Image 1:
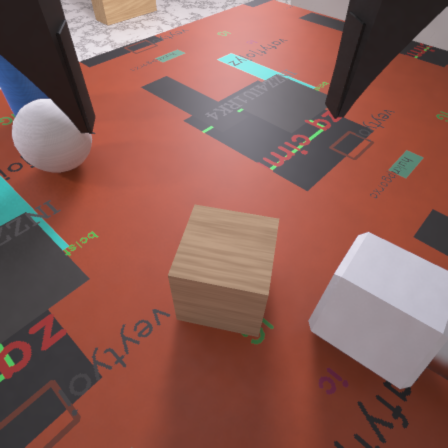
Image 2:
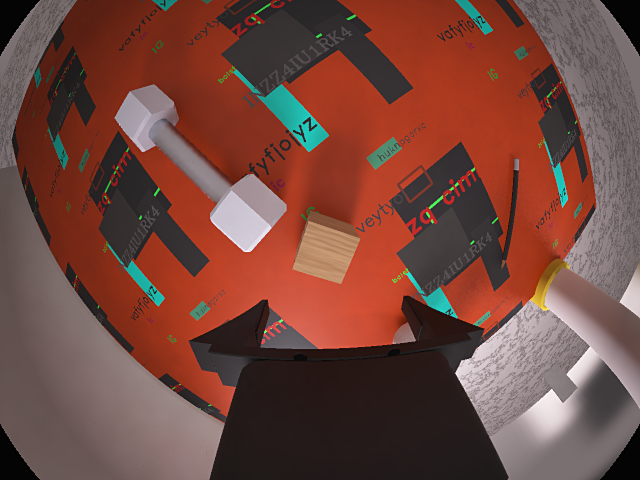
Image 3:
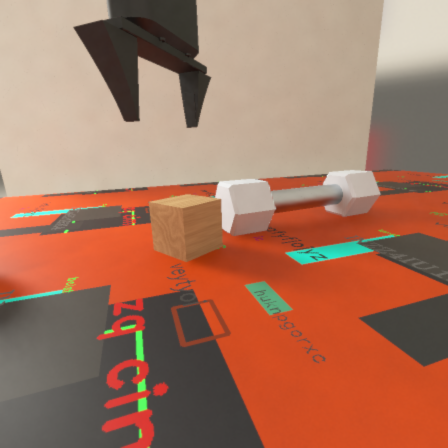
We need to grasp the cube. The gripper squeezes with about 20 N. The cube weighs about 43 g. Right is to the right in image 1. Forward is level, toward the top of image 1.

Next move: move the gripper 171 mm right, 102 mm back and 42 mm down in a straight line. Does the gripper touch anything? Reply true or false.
false
